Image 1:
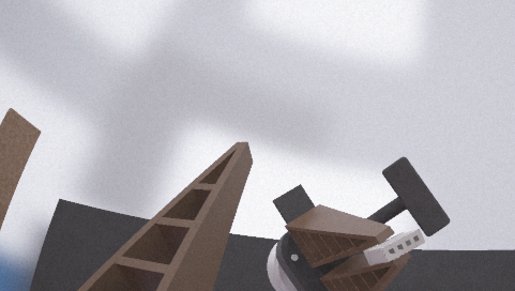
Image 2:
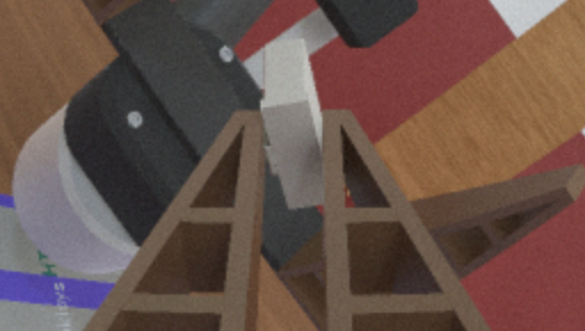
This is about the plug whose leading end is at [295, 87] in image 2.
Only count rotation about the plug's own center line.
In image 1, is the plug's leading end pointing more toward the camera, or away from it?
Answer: toward
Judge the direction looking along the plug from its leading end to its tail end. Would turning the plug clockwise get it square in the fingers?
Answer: no
